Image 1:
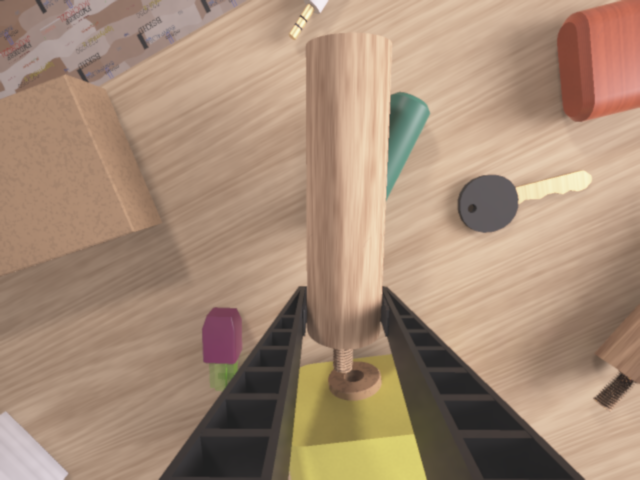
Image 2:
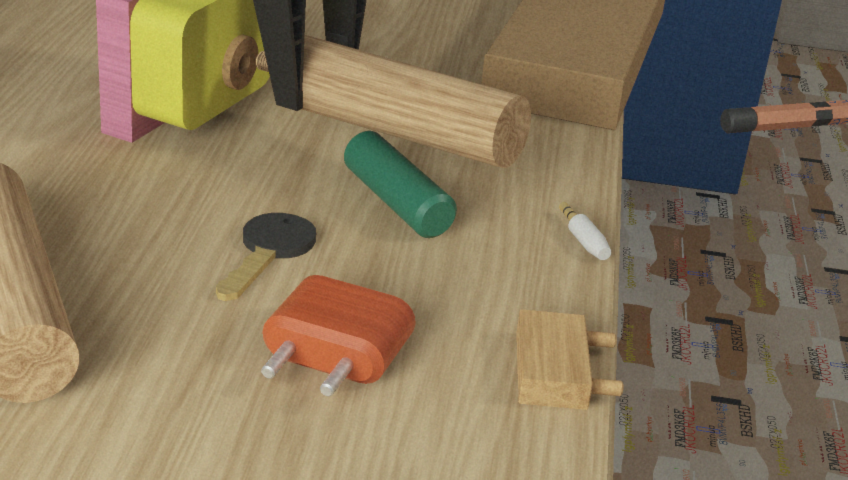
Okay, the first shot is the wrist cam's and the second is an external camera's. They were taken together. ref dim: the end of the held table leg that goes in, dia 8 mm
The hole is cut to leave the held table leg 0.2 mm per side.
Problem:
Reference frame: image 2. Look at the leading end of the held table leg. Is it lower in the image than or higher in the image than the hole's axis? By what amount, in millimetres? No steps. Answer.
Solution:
Higher, 3 mm
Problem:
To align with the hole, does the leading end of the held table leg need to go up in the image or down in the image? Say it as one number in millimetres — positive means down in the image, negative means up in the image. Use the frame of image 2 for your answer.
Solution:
3
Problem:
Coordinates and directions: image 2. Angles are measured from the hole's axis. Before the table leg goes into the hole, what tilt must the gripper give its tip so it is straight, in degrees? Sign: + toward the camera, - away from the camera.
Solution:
+9°
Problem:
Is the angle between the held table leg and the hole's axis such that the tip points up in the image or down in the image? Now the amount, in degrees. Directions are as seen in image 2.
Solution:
0°
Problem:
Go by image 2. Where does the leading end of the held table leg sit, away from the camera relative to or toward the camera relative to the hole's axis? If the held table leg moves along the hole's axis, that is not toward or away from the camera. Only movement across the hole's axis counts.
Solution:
Away
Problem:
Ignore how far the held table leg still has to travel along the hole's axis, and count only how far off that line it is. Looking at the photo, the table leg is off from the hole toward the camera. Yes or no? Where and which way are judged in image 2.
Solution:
No
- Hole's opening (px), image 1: [353, 375]
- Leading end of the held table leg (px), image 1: [342, 367]
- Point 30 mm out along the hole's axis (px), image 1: [344, 308]
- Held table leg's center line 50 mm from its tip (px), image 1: [344, 250]
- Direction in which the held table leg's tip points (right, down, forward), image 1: [0.00, 0.96, 0.27]
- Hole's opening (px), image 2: [244, 63]
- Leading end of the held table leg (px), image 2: [261, 60]
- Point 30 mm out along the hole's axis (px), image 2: [309, 82]
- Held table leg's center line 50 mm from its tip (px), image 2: [362, 88]
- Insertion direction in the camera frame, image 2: [-0.90, -0.29, 0.34]
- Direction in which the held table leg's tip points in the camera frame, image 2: [-0.83, -0.28, 0.48]
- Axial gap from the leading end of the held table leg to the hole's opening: 6 mm
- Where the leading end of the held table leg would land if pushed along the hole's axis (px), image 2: [250, 56]
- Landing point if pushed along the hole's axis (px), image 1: [344, 379]
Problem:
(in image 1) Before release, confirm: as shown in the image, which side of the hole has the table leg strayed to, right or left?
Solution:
Left
